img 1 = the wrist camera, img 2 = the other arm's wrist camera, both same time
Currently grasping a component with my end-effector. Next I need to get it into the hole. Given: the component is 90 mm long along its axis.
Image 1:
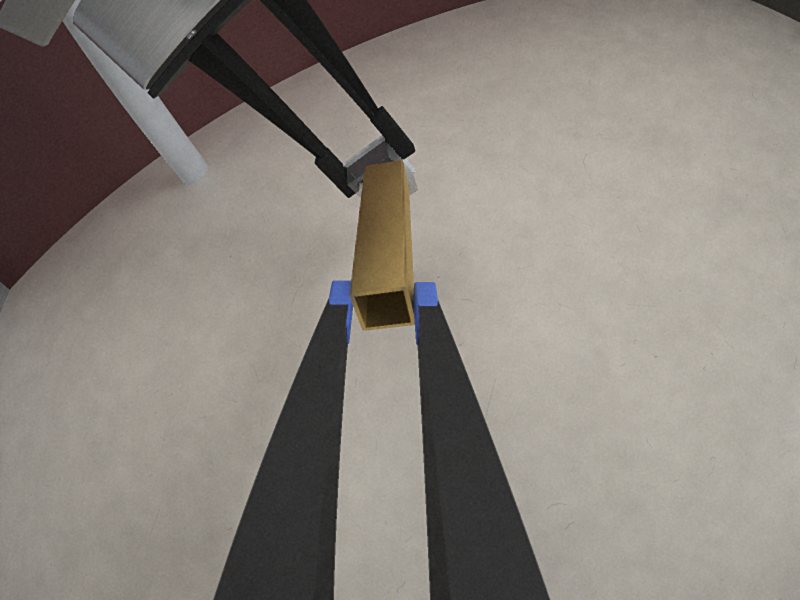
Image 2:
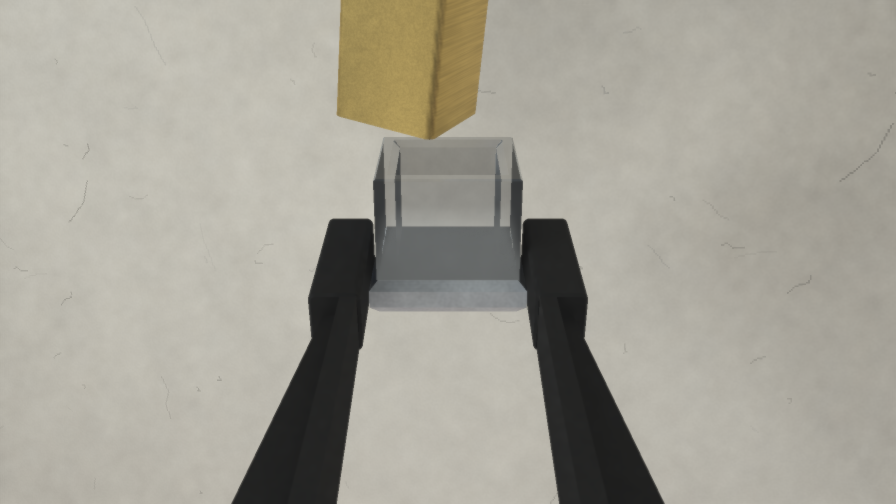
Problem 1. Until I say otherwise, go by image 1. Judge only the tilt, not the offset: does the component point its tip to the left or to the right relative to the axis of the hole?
right
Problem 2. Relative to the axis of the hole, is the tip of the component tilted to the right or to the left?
right
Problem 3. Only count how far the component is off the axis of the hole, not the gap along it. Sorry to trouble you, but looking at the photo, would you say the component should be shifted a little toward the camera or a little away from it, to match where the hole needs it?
away
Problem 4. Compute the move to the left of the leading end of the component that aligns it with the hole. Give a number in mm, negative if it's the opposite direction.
+2.8
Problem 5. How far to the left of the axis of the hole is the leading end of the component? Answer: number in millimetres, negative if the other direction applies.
-2.8
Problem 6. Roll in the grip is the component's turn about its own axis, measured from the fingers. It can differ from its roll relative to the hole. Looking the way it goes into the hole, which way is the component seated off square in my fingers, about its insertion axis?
Counterclockwise
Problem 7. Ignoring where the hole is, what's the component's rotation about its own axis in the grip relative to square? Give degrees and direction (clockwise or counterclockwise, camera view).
12° counterclockwise
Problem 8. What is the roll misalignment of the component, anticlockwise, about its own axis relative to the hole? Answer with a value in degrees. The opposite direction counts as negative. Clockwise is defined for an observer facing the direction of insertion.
-26
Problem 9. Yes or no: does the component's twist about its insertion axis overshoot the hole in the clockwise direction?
Yes
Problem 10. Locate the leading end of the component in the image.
(387, 179)
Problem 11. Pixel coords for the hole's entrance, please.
(383, 187)
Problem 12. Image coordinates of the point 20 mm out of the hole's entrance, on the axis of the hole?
(386, 206)
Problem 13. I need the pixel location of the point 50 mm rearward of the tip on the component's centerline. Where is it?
(385, 239)
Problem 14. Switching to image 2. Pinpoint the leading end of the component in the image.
(407, 113)
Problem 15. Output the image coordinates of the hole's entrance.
(448, 156)
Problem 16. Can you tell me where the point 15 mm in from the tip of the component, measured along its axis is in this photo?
(413, 33)
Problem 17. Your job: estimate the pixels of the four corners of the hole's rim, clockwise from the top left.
(399, 141), (496, 141), (501, 172), (394, 172)
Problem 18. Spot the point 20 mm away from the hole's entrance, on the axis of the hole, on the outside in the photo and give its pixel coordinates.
(448, 56)
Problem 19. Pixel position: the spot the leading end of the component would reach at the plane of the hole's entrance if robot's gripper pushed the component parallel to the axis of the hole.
(408, 169)
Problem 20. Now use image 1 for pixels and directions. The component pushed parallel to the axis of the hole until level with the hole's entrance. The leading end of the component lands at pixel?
(385, 169)
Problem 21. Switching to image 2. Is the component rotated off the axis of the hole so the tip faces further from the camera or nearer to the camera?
further
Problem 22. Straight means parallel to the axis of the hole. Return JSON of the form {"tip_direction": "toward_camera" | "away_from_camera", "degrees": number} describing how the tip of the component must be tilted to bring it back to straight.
{"tip_direction": "toward_camera", "degrees": 4}
